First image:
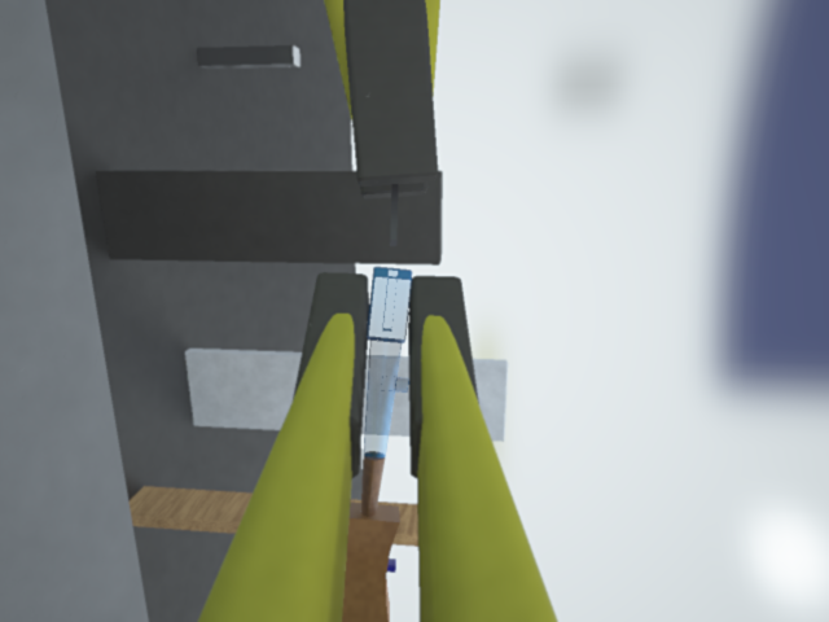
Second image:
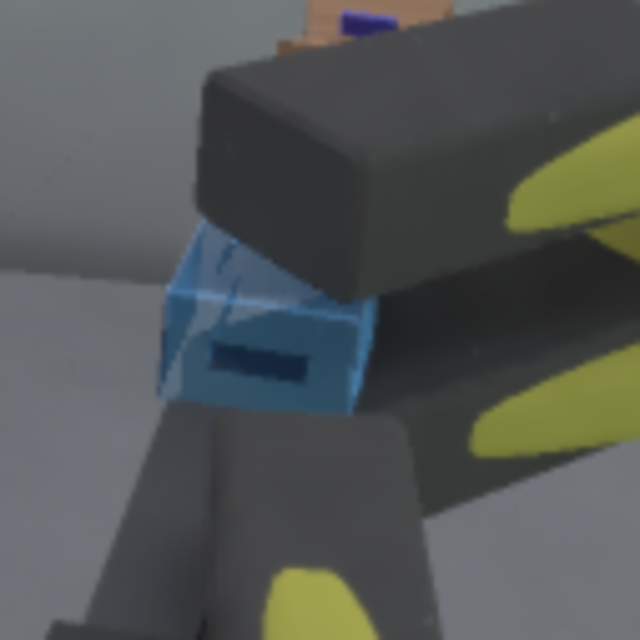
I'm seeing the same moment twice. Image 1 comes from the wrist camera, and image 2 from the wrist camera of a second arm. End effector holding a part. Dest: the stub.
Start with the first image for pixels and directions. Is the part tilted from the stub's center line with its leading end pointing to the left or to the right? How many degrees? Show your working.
Leading end at (393, 273)
50 mm back along its center line: (364, 550)
If it were straight, that would be at (386, 550)
The difference has a component of 21.2 px to the left
At about 5.66 px/mm, that's 21.2 / 5.66 = 3.7 mm
Its rear end leans asin(3.7 / 50) = 4° that way, so its leading end points to the right
Answer: 4° right

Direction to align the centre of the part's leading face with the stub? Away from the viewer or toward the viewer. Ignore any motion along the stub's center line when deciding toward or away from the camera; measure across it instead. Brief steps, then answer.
The first image: leading end at (393, 273), stub at (393, 243)
The second image: leading end at (257, 362), stub at (215, 414)
Let g be the gap along the axis, d the offset away from the first image's camera, and s the offset to the right in the first image
s ≈ 0.1 mm
In the first image it looks 5.7 mm out along the axis: 0.97 g + 0.24 d = 5.7
In the second image it looks 1.3 mm across the axis (right is positive): -0.98 d - 0.2 s = 1.3
Solving: g = 6.2 mm, d = -1.3 mm
Answer: away

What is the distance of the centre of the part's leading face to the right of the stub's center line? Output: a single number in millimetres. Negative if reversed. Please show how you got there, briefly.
Leading end at (393, 273), stub at (393, 243)
Gap along the axis ≈ 6.2 mm
Pushed straight on, it lands at (393, 241)
Its miss has a component of 0.3 px to the right
Scale that way ≈ 5.24 px/mm
Offset = 0.3 / 5.24 = 0.1 mm
Answer: 0.1

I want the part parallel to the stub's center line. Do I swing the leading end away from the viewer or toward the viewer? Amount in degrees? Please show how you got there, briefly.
If it were straight, the part would be seen about 79° from end-on
It's seen about 79° from end-on
Its rear end leans 79 - 79 = 0°
Answer: 0°
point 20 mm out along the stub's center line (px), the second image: (270, 253)
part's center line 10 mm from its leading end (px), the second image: (282, 294)
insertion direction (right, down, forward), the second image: [-0.19, 0.53, -0.83]
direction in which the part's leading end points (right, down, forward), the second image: [-0.20, 0.46, -0.86]
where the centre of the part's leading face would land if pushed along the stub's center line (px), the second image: (239, 417)

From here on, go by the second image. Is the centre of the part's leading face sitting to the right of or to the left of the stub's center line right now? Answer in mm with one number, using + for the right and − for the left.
1.3

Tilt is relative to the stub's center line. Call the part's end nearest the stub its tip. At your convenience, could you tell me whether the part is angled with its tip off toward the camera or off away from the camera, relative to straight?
Toward

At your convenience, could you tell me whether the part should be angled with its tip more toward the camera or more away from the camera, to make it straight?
Away
